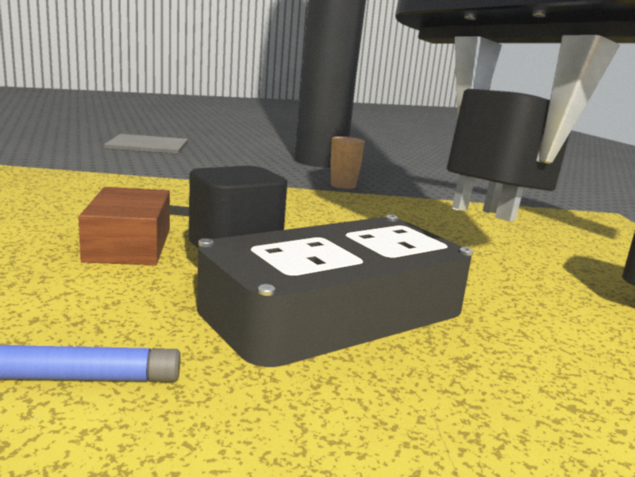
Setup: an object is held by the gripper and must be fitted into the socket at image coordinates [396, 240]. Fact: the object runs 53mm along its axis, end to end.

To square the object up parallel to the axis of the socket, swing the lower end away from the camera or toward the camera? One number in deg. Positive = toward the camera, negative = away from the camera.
-9

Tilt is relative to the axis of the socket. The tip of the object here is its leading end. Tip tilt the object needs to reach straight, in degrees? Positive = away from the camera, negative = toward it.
+9°

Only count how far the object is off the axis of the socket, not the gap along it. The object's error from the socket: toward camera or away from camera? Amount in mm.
Toward camera, 6.2 mm.

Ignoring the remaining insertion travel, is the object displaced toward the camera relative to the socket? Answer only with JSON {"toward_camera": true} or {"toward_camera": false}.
{"toward_camera": true}

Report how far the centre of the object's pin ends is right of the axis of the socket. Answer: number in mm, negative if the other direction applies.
41.3

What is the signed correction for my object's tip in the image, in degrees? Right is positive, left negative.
3°

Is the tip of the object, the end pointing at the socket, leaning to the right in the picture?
No

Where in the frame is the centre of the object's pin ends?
[491, 216]

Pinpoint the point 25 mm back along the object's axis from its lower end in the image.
[504, 161]

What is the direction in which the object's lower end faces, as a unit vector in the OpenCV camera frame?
[-0.18, 0.97, 0.19]

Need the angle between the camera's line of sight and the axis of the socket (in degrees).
71°

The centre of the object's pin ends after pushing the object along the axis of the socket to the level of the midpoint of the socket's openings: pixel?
[483, 258]
